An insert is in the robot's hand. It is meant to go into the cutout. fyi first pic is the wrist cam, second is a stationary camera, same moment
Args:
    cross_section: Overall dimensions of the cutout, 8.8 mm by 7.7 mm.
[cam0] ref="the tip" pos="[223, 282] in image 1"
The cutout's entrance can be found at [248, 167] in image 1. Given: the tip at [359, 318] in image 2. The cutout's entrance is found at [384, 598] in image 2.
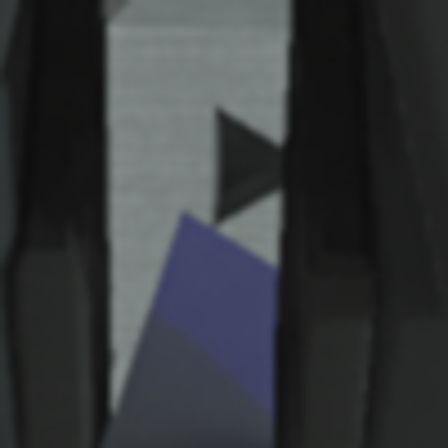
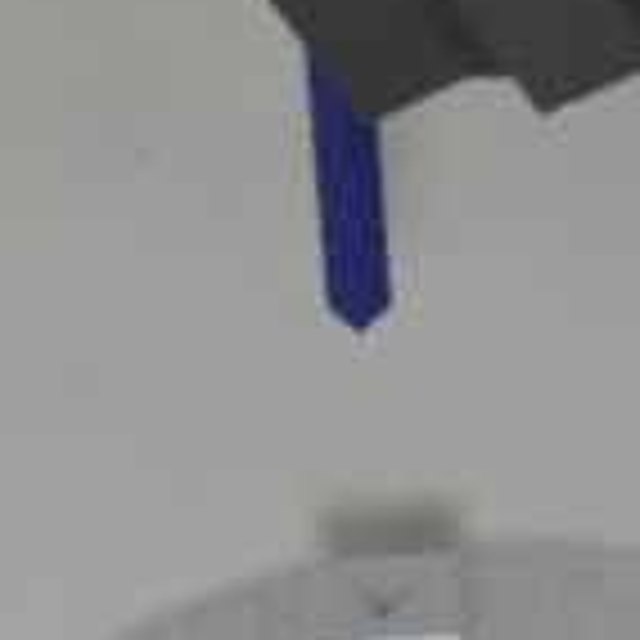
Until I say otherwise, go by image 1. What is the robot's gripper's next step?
It's lined up and straight, so guide it straight in.
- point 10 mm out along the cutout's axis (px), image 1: [243, 189]
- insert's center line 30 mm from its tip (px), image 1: [196, 411]
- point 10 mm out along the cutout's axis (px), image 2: [378, 533]
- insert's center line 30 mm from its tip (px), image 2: [342, 106]
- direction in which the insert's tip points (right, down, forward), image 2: [0.01, 0.88, 0.48]
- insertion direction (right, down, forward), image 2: [0.01, 0.88, 0.48]
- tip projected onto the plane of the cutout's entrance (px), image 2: [383, 598]
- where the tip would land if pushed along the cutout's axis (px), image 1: [247, 169]
